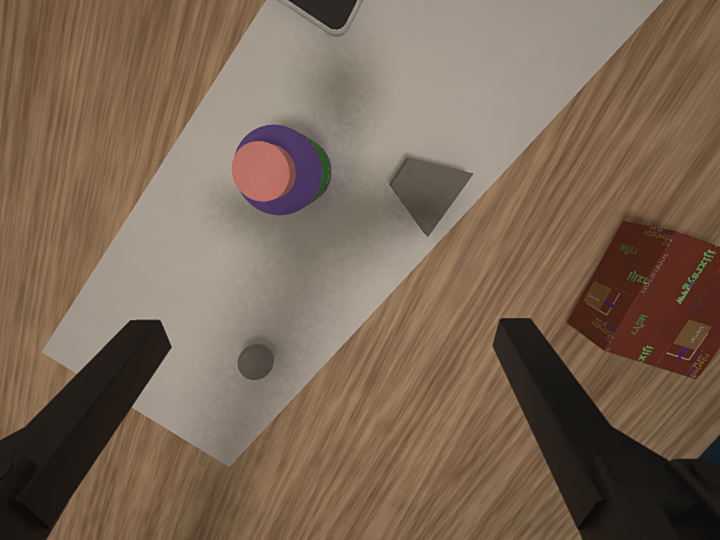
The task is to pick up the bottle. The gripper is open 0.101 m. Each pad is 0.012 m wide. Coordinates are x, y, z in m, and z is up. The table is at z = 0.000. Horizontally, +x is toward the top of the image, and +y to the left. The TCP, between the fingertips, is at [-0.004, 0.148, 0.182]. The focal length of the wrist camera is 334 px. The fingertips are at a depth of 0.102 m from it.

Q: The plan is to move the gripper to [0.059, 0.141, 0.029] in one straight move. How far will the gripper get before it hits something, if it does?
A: About 0.084 m

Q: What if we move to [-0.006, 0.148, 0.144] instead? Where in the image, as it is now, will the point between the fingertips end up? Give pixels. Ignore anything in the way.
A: [339, 294]

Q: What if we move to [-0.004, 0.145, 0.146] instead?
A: [344, 291]

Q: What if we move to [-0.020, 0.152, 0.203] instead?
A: [310, 425]

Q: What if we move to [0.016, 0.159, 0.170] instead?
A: [298, 260]

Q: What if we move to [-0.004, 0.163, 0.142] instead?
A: [302, 288]

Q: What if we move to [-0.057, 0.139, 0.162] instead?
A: [360, 427]

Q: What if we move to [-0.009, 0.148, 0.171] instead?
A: [333, 331]

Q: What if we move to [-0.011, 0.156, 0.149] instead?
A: [317, 311]
